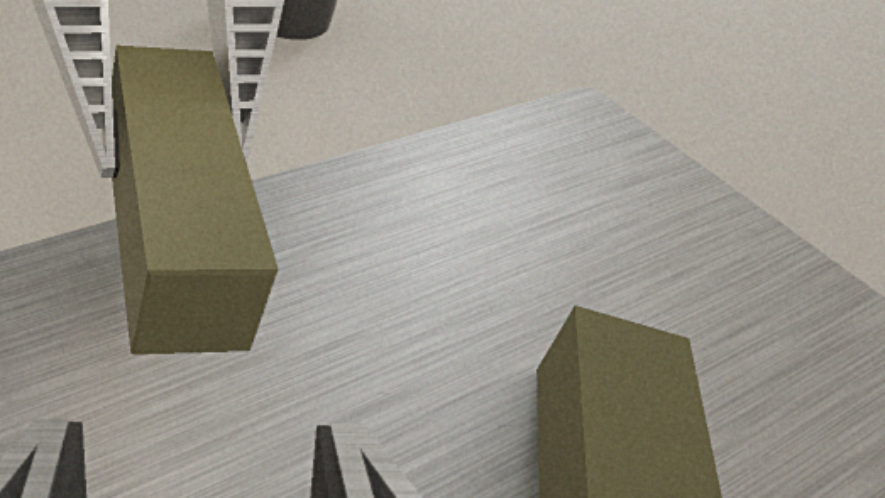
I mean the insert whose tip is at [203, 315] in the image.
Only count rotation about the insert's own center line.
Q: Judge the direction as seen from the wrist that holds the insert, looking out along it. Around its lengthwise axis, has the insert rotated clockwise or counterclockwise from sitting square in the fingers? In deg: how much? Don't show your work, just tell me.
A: counterclockwise, 4.9°
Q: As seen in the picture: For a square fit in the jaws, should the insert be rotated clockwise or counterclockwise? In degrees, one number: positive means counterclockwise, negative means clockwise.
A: 4.9
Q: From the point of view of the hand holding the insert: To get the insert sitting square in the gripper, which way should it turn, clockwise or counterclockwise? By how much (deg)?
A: clockwise, 4.9°
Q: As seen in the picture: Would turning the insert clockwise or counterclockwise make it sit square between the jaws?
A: counterclockwise
